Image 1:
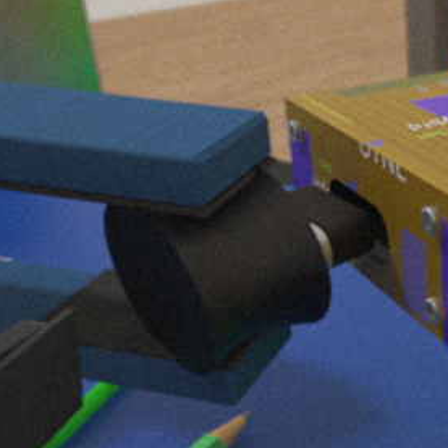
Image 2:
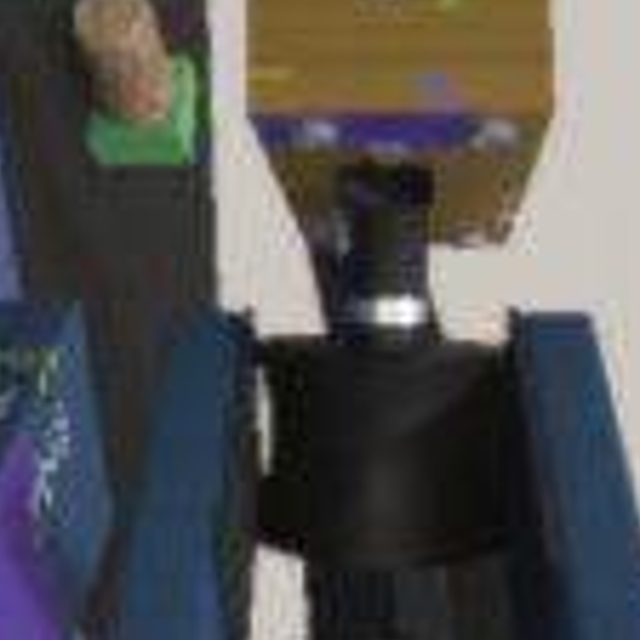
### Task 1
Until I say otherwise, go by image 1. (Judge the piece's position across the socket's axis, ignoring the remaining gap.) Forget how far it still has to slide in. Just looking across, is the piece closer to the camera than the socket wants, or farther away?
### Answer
farther away
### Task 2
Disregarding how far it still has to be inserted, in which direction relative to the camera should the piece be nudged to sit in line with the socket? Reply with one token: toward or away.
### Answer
toward
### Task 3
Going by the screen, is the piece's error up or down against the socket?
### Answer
The error is up on the screen.
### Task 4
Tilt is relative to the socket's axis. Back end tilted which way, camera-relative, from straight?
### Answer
Toward the camera.
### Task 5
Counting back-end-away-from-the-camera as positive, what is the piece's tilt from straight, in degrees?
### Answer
-8 degrees
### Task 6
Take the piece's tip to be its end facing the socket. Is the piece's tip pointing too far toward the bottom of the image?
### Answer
No
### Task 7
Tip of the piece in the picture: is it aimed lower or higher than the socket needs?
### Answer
higher
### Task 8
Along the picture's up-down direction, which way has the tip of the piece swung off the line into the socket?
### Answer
Upward
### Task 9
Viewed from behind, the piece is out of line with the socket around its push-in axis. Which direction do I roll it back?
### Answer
Counterclockwise
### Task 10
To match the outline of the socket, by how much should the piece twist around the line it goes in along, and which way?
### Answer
Anticlockwise, 3°.
